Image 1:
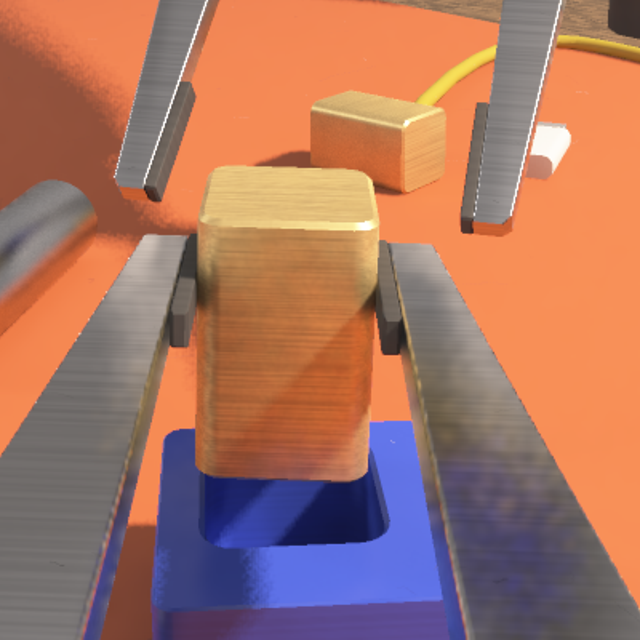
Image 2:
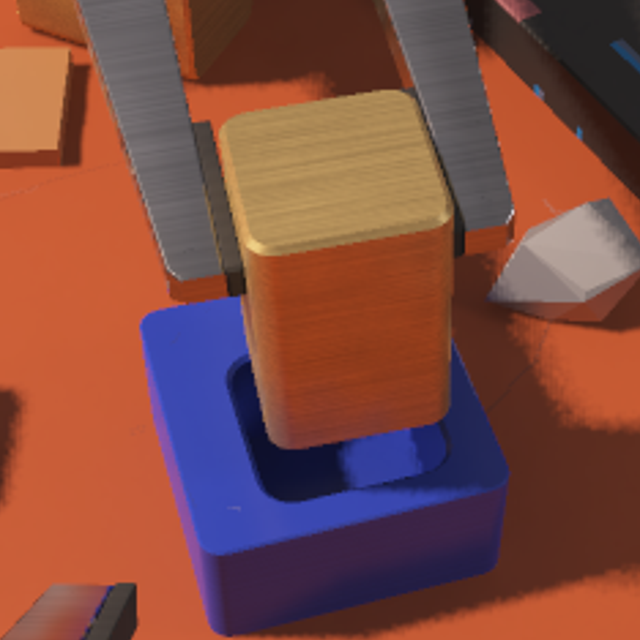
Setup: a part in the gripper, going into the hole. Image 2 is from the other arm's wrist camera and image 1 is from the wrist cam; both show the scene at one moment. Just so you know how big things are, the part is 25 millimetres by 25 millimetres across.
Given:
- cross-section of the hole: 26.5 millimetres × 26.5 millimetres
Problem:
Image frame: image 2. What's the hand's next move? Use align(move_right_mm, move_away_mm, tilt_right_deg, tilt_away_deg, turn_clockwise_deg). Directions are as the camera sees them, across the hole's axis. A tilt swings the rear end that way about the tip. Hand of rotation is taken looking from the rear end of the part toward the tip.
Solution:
align(-1.2, -0.3, 2, 1, -4)
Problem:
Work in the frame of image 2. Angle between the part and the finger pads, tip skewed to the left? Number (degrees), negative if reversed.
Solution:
0
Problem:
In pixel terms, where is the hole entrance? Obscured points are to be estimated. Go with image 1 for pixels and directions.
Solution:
(290, 488)
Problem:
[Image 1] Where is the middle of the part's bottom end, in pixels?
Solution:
(282, 436)
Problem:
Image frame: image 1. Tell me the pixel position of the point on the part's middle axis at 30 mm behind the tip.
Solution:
(287, 251)
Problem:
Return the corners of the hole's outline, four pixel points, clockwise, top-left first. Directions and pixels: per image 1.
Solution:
(204, 445), (365, 439), (389, 538), (203, 546)
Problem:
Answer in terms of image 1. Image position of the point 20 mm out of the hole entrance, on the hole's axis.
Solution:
(289, 369)
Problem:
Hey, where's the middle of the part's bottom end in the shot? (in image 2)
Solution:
(345, 370)
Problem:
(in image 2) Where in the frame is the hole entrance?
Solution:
(337, 411)
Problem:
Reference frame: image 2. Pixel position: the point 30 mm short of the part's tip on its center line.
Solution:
(336, 217)
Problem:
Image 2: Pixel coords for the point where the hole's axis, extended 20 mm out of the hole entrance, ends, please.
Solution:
(336, 318)
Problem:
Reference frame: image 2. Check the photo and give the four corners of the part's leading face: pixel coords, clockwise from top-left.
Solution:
(248, 323), (408, 294), (448, 419), (277, 451)
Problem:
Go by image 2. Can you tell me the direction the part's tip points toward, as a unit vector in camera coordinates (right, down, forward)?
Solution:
[0.02, 0.64, 0.77]
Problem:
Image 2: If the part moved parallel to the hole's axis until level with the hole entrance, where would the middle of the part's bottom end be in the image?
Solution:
(345, 409)
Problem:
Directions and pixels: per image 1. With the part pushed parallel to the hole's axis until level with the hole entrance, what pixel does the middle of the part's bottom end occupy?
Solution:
(282, 488)
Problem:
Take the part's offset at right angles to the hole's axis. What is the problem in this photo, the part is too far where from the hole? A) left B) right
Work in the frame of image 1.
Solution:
A
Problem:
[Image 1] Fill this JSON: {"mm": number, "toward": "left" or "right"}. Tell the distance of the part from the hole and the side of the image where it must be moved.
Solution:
{"mm": 1.2, "toward": "right"}
